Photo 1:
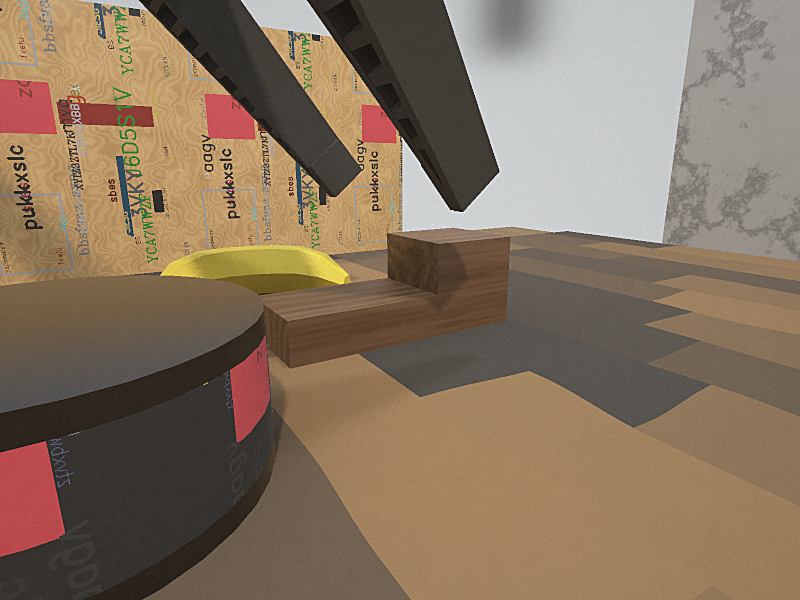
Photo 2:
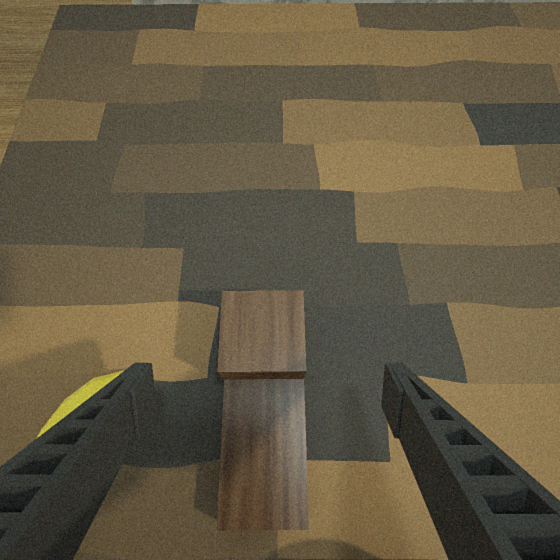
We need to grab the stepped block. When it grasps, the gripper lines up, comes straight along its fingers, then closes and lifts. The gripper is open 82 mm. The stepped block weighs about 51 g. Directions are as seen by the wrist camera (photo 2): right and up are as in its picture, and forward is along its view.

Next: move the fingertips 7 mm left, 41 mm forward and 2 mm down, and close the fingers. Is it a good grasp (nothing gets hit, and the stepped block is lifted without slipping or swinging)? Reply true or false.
true
